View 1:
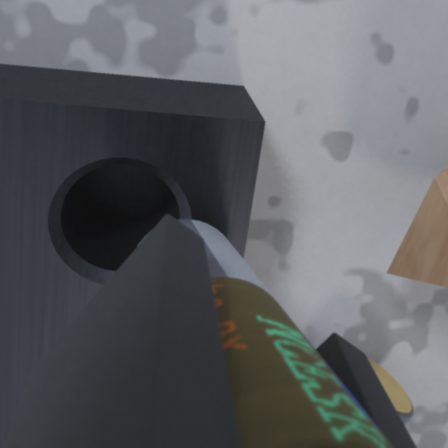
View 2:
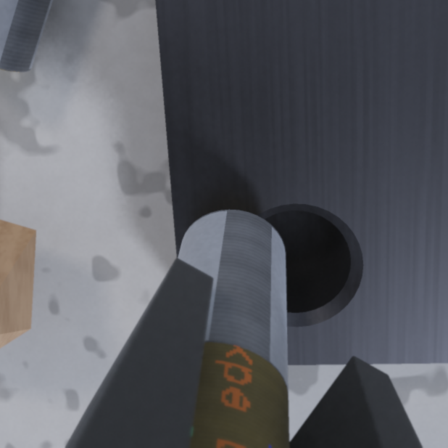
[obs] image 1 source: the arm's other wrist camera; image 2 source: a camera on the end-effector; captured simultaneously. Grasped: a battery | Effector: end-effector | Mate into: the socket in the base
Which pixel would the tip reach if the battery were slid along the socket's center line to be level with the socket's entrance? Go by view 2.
(233, 241)
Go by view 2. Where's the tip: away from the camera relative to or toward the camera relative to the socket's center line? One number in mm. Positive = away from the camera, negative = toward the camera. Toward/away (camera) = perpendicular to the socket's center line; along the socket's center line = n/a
-4.4
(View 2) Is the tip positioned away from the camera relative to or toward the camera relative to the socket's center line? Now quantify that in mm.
toward, 4.4 mm
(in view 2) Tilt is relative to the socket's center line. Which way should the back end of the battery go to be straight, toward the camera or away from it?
Toward the camera, by 14°.
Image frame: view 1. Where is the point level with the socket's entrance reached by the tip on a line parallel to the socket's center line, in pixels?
(182, 256)
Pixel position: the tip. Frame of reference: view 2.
(232, 252)
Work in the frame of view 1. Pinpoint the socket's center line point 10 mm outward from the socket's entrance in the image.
(116, 263)
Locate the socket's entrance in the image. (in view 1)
(120, 224)
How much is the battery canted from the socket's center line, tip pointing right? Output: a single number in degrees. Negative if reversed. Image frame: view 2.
3
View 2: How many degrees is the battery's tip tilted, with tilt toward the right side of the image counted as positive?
3°
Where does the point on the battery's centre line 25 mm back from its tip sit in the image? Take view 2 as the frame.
(215, 403)
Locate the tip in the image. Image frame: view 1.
(183, 272)
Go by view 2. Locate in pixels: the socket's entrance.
(295, 267)
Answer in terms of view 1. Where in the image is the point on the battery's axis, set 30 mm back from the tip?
(232, 384)
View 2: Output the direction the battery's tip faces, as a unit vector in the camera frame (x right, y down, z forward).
[0.12, -0.47, 0.87]
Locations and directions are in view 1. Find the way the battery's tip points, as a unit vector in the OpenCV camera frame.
[-0.11, -0.11, 0.99]
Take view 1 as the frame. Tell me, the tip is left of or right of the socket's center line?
right
